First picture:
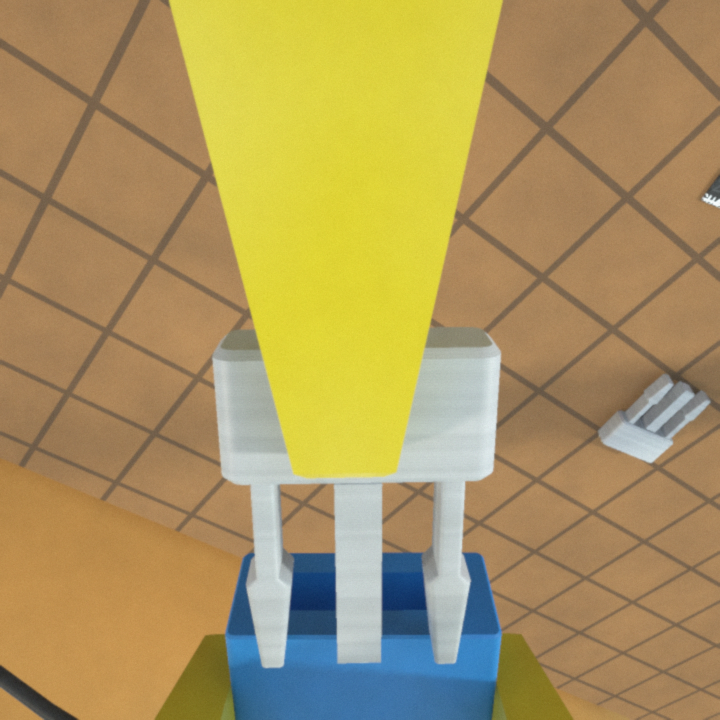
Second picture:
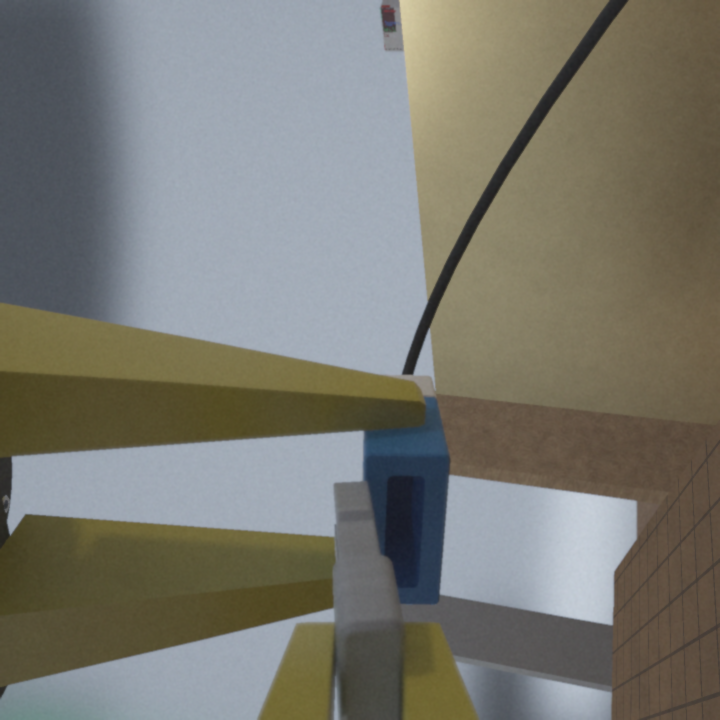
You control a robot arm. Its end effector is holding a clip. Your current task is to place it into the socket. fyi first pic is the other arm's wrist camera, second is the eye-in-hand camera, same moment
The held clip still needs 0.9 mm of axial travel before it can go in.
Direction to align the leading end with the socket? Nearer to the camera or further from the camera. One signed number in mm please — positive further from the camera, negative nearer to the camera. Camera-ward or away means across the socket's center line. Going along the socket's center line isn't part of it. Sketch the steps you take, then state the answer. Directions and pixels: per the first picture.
The first picture: leading end at (358, 645), socket at (363, 590)
The second picture: leading end at (351, 532), socket at (403, 533)
Let g be the gap along the axis, d the offset away from the first picture's camera, and s the offset to the right in the first picture
s ≈ -0.7 mm
In the first picture it looks -7.4 mm out along the axis: 0.73 g + 0.69 d = -7.4
In the second picture it looks -11.7 mm across the axis (right is positive): 0.99 d - 0.11 s = -11.7
Solving: g = 1.1 mm, d = -11.9 mm
Answer: 11.9
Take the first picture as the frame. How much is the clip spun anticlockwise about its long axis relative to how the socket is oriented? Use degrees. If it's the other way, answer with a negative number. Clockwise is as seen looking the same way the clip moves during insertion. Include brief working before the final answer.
Across its leading end, its midline runs from (264, 647) to (452, 643)
Matched to the socket, that would run from (264, 646) to (452, 645)
So it's rolled about 1° anticlockwise
Answer: 1
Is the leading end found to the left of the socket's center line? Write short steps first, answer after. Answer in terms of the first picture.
Leading end at (358, 645), socket at (363, 590)
Gap along the axis ≈ 0.9 mm
Pushed straight in, it lands at (358, 650)
Its miss has a component of 4.7 px to the left
Scale that way ≈ 6.62 px/mm
Offset = 4.7 / 6.62 = 0.7 mm
Answer: yes
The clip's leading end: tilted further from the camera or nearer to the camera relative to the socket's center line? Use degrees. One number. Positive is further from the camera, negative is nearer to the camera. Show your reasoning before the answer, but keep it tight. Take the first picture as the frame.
If it were straight, the clip would be seen about 43° from end-on
It's seen about 48° from end-on
Its back end leans 48 - 43 = 5° further from the camera, so its leading end points nearer to the camera
Answer: -5
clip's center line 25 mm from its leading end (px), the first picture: (357, 490)
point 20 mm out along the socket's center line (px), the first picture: (362, 485)
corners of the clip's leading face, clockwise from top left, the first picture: (267, 629), (448, 625), (456, 663), (261, 667)
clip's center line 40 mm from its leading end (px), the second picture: (368, 676)
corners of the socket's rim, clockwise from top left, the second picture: (387, 475), (425, 476), (418, 588), (382, 587)
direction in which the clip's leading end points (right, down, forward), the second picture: [-0.09, -0.38, 0.92]
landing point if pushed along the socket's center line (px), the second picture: (351, 530)
